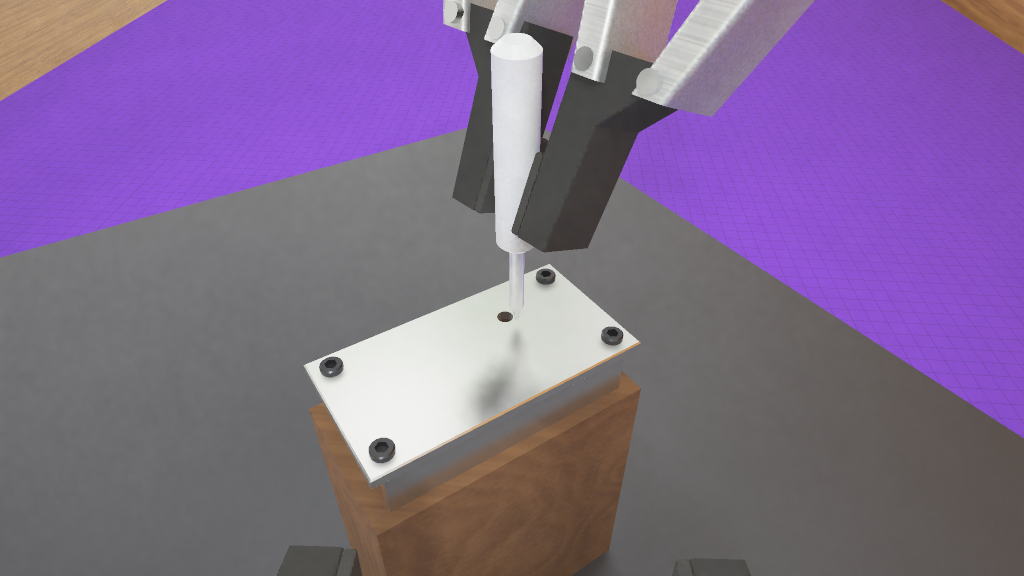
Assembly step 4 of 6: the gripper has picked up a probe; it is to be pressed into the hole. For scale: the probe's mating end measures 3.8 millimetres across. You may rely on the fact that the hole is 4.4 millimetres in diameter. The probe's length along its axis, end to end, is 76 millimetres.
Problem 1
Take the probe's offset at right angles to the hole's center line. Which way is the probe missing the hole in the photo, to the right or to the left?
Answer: It's missing it to the right.
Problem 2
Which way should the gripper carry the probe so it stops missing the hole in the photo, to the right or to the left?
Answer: It should carry it to the left.
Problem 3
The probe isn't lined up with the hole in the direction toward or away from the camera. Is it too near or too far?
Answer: Too near
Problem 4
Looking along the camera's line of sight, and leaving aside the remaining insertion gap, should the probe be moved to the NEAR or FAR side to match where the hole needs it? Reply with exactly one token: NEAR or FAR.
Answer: FAR
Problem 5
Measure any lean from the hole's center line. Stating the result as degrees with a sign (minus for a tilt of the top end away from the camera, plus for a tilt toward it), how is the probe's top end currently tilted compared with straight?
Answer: +3°
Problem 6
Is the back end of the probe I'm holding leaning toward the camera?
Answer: Yes.
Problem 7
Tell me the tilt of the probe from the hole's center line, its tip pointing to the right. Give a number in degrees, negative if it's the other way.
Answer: 1
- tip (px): [516, 319]
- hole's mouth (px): [505, 316]
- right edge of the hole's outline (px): [513, 316]
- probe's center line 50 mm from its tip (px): [516, 158]
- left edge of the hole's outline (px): [497, 316]
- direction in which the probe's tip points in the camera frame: [0.01, 0.74, 0.68]
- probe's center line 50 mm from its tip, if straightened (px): [519, 152]
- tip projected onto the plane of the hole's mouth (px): [516, 324]
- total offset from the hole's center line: 4.4 mm
